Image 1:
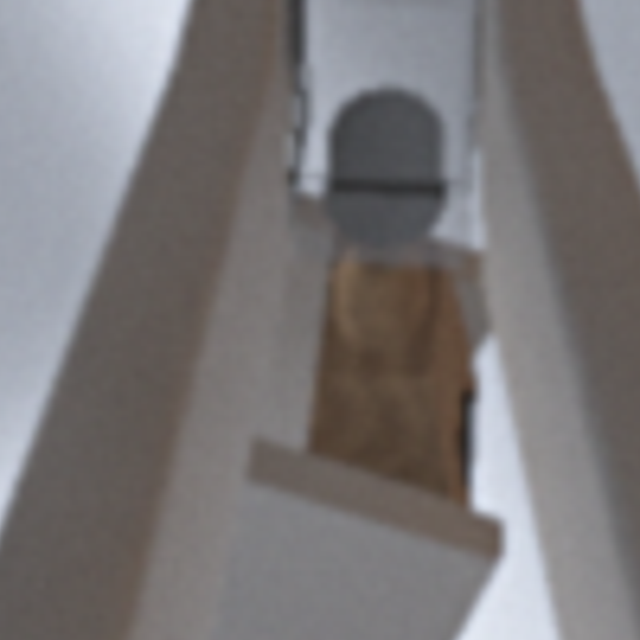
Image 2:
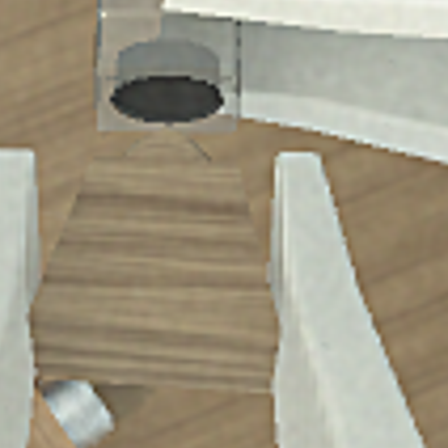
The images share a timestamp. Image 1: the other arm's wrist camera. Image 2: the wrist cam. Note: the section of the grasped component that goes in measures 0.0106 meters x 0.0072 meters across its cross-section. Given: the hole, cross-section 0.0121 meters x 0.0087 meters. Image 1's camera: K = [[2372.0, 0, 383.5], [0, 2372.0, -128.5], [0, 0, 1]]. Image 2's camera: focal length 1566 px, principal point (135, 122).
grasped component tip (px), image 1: (380, 250)
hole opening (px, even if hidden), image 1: (385, 192)
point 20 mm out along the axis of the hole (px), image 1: (383, 389)
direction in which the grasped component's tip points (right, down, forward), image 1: [-0.02, -0.83, -0.56]
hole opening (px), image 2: (167, 100)
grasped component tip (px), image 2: (168, 139)
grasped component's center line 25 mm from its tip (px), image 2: (154, 341)
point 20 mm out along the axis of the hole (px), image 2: (166, 251)
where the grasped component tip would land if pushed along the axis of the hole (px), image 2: (168, 98)
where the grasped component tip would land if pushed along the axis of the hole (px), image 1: (380, 192)

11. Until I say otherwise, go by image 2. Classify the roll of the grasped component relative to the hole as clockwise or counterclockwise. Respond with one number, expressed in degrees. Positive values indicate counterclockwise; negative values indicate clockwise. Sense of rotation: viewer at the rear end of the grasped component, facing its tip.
0.0

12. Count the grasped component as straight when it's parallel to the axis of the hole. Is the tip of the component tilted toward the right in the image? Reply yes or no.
yes

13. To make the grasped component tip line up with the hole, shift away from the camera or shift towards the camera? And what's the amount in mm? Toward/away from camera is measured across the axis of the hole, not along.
away, 0.3 mm

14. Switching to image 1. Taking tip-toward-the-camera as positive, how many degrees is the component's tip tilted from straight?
3.0 degrees

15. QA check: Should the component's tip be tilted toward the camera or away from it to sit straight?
The tip should be tilted 3.0° away from the camera.
